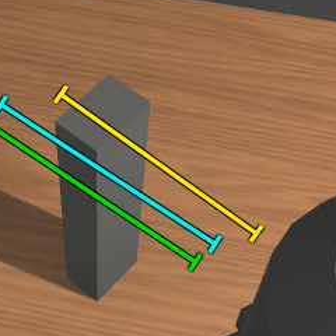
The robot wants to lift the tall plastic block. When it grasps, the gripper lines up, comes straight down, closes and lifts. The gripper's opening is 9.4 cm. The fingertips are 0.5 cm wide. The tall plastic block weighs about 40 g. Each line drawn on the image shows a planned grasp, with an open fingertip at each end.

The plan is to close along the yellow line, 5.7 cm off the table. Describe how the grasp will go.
The fingers miss it, and close on air.
